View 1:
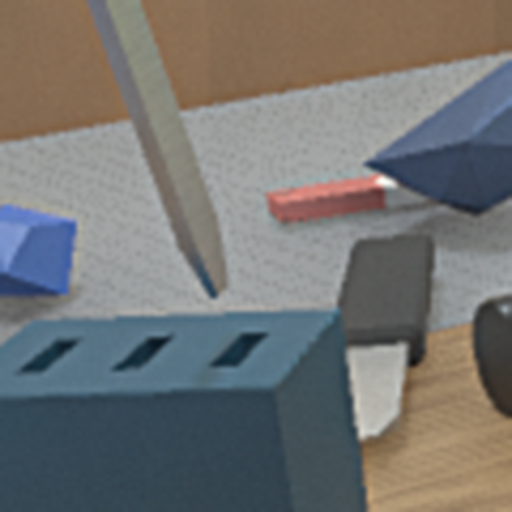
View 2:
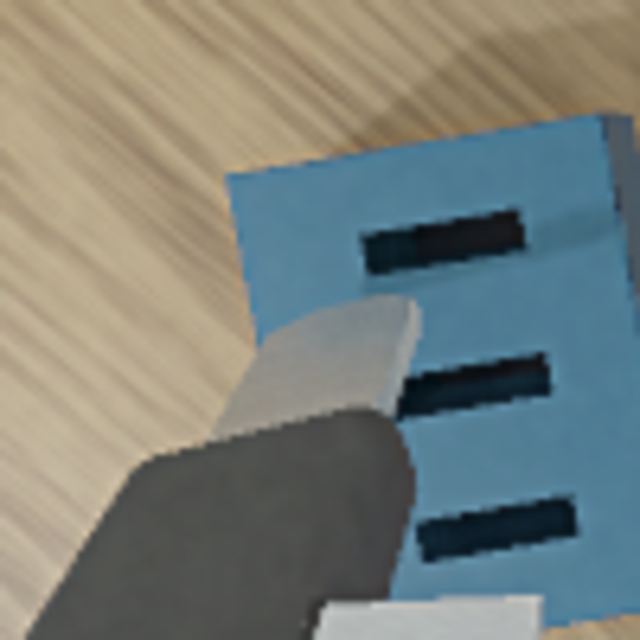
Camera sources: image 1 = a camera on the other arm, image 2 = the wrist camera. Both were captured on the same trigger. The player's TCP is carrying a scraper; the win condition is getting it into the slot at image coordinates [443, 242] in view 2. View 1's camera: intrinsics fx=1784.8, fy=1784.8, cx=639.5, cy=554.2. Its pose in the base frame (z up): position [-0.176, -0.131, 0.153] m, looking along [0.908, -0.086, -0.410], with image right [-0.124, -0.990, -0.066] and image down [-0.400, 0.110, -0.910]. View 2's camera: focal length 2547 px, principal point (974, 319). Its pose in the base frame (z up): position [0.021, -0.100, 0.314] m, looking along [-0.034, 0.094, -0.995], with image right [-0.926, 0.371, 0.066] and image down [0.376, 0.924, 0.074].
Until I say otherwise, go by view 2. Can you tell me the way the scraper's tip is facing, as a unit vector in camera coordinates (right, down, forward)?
[-0.12, -0.25, 0.96]
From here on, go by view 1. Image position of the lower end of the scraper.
(220, 291)
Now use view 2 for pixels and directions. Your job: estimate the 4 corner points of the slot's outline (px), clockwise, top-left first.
(359, 234), (519, 207), (527, 250), (367, 278)
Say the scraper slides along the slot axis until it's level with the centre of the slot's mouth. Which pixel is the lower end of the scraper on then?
(366, 302)
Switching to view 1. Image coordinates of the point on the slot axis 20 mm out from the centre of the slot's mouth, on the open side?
(215, 198)
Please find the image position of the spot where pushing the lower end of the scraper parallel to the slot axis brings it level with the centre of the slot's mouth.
(227, 332)
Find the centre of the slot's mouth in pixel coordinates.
(240, 349)
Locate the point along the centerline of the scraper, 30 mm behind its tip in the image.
(139, 70)
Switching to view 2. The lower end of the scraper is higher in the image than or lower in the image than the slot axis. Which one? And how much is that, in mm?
lower, 5.3 mm
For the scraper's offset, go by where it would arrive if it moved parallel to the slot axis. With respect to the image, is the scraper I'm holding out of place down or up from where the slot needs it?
down
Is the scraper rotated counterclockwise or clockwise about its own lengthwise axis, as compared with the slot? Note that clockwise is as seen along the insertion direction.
counterclockwise
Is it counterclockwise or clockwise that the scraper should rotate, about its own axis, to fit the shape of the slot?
clockwise
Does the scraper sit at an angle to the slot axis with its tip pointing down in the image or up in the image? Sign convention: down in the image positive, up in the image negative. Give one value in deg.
-10
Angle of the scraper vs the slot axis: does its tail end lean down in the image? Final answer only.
yes
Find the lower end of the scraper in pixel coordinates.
(355, 307)
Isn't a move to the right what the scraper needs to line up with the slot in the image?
Yes
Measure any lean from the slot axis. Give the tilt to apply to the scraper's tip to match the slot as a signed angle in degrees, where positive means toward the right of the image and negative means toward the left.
+3°
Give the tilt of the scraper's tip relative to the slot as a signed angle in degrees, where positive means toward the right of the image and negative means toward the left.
-3°
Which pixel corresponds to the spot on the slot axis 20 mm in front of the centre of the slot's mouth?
(409, 253)
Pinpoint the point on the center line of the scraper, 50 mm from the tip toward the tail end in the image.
(273, 485)
